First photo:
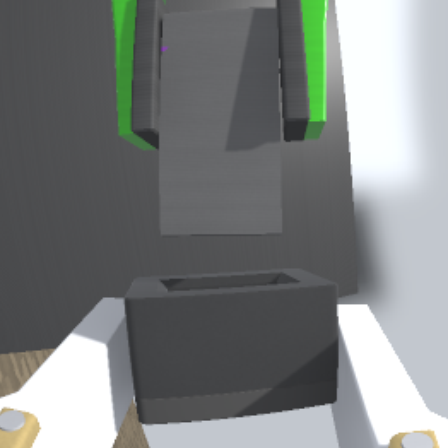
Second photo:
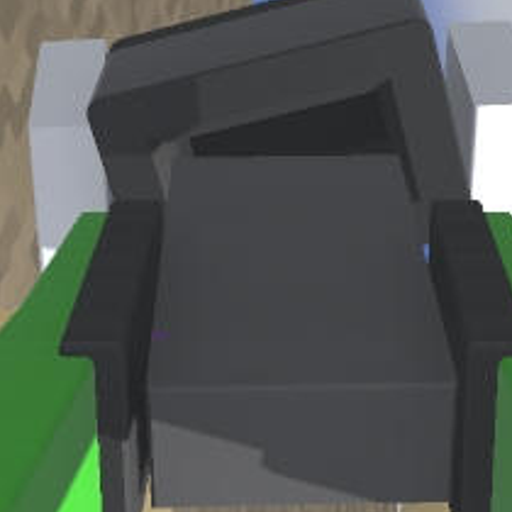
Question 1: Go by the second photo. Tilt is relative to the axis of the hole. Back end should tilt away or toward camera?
toward
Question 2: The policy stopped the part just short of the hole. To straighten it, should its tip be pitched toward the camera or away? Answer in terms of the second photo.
Its tip should be pitched away from the camera.
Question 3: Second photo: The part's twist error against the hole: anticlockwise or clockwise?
The twist error is clockwise.
